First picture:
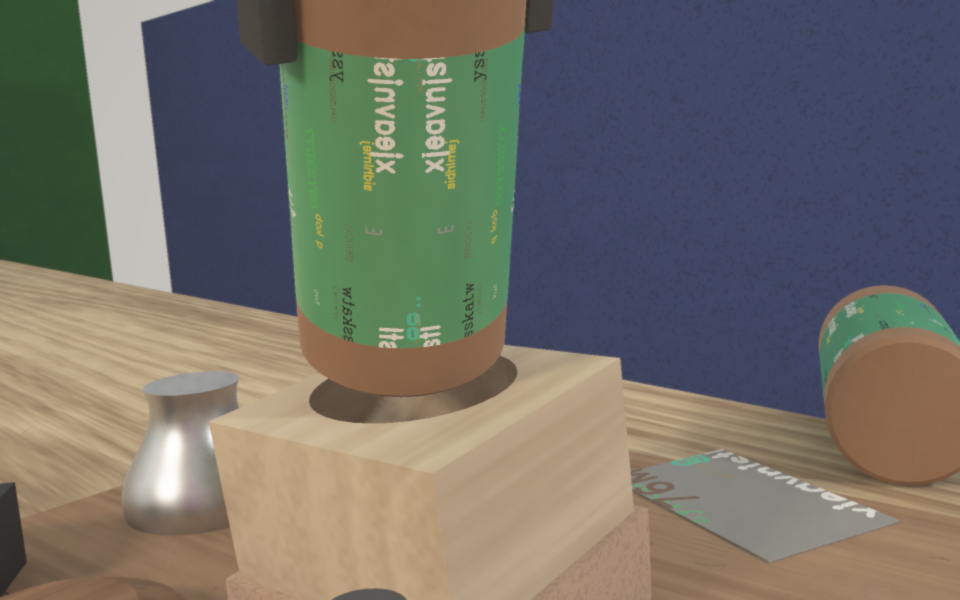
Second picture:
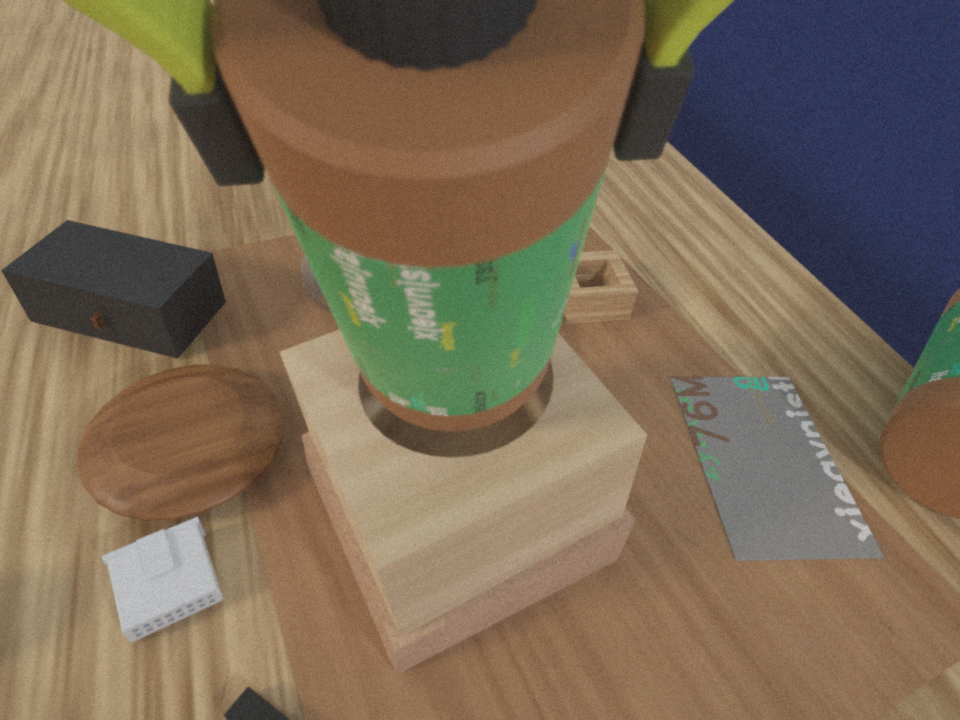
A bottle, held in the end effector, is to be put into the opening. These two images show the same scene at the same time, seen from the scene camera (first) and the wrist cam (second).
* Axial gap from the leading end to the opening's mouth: 11.2 mm
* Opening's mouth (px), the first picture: [413, 382]
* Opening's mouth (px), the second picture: [455, 374]
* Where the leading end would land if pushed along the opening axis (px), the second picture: [455, 365]
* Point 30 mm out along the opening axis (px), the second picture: [450, 296]
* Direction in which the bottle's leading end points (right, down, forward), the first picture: [-0.04, 0.85, 0.53]
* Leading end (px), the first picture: [402, 339]
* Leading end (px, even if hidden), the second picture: [453, 338]

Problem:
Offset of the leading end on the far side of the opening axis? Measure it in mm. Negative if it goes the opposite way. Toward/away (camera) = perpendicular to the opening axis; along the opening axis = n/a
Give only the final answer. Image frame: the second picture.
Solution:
3.5
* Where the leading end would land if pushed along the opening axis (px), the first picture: [408, 379]
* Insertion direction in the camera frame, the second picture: [0.02, 0.66, 0.75]
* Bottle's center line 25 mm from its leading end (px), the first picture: [402, 257]
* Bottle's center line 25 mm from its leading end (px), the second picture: [450, 296]

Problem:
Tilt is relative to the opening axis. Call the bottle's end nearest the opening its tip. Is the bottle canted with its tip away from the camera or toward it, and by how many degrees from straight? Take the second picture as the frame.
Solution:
Tip away from the camera, 20°
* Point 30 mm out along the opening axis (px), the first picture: [397, 272]

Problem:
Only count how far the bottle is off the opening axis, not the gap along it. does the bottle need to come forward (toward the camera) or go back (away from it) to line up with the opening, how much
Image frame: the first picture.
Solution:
forward, 3.4 mm

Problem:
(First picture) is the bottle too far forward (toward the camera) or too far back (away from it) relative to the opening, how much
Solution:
too far back, 3.4 mm
